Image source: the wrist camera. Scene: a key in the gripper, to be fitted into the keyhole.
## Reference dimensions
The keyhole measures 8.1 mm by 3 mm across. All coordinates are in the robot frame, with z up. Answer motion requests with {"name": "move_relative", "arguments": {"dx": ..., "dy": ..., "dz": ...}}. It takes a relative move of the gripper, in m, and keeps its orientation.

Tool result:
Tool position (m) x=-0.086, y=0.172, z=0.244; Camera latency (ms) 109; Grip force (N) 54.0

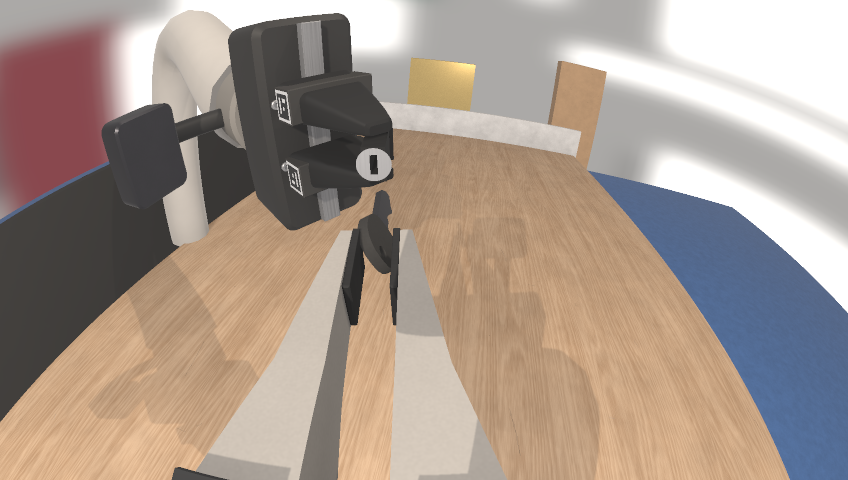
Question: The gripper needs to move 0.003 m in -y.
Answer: {"name": "move_relative", "arguments": {"dx": 0.000, "dy": -0.003, "dz": 0.000}}
